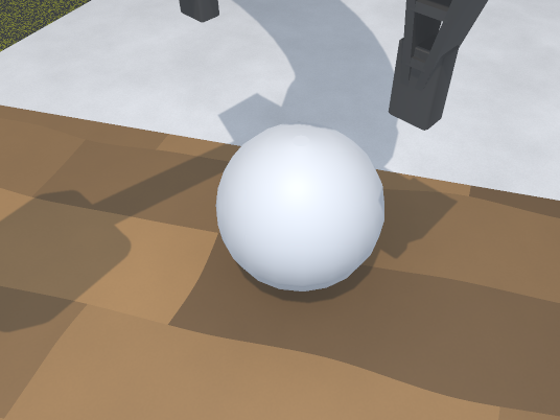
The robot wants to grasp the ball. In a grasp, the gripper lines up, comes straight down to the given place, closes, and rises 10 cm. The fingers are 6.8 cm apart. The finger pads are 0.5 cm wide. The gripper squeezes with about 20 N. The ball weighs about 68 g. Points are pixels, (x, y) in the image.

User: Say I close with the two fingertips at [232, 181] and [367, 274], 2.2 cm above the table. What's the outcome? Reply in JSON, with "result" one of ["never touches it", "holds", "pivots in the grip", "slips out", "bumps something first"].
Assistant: {"result": "holds"}
